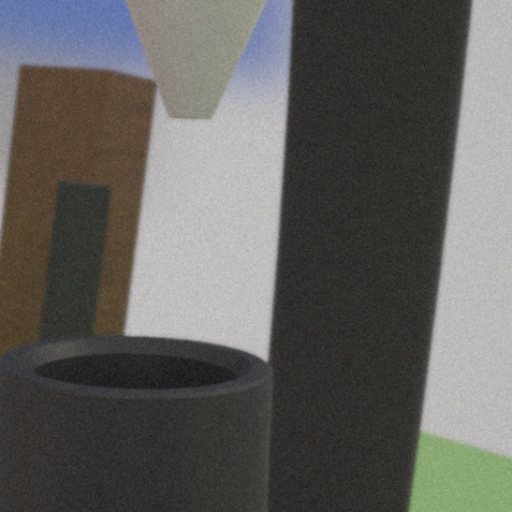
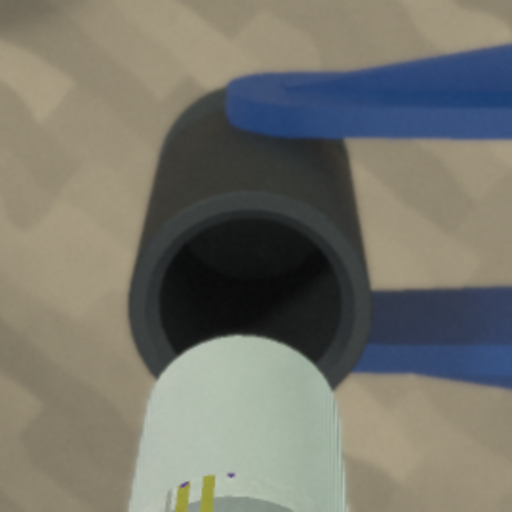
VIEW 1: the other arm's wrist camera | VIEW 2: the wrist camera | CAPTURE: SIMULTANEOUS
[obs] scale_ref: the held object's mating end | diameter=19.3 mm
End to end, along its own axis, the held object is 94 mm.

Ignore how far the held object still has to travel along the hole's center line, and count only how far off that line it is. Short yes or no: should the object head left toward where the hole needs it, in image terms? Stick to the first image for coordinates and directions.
Yes
